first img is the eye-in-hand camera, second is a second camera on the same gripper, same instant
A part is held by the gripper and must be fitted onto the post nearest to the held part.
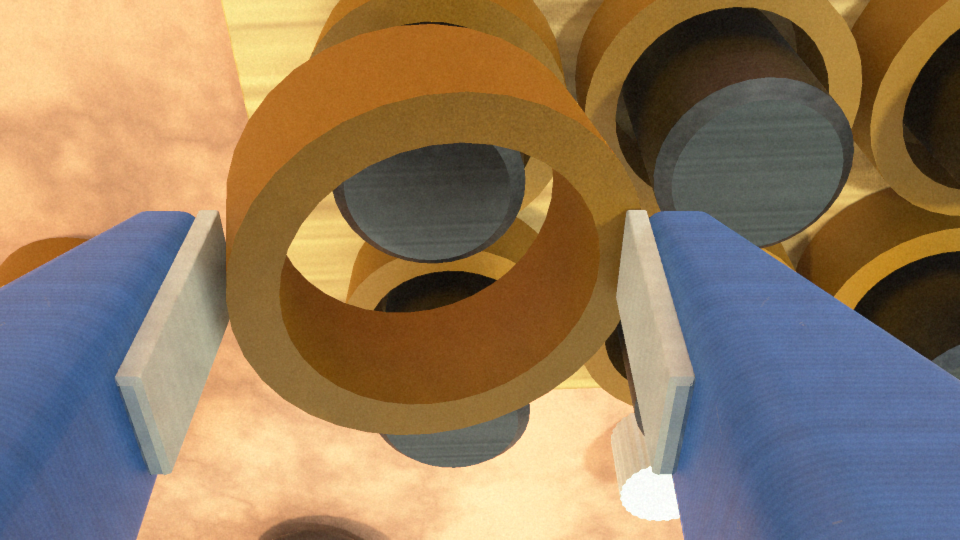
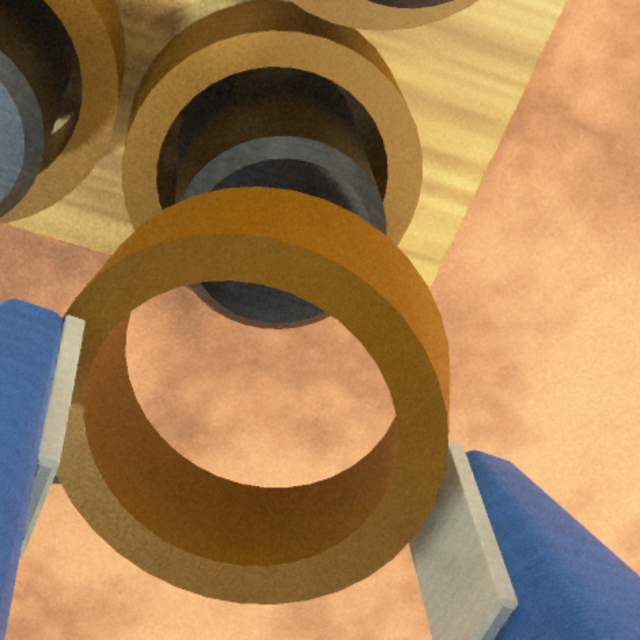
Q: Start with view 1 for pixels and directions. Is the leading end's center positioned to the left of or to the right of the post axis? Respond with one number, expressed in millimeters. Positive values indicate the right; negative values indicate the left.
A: -1.0

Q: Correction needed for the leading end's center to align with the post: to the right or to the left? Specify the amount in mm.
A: Right, 1.0 mm

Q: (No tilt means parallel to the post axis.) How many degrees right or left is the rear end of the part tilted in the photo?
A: 14° right.

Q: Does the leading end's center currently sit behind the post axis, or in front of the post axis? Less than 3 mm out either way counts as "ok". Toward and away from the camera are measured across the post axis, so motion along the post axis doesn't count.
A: In front

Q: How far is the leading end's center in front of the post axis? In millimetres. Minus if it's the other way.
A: 7.6
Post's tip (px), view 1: [427, 191]
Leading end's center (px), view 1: [417, 202]
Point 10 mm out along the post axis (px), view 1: [423, 233]
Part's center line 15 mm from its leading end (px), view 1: [444, 284]
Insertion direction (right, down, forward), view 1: [0.00, -0.59, 0.81]
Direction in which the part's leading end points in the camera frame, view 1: [-0.23, -0.59, 0.77]
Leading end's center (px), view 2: [262, 363]
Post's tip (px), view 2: [280, 244]
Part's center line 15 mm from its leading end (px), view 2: [237, 427]
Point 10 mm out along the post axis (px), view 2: [286, 283]
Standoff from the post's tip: 15.5 mm
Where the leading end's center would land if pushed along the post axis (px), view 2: [256, 296]
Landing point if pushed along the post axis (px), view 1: [425, 138]

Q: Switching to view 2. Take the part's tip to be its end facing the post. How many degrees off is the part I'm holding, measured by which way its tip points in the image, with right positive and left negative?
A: 11°

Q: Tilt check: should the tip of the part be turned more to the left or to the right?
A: left
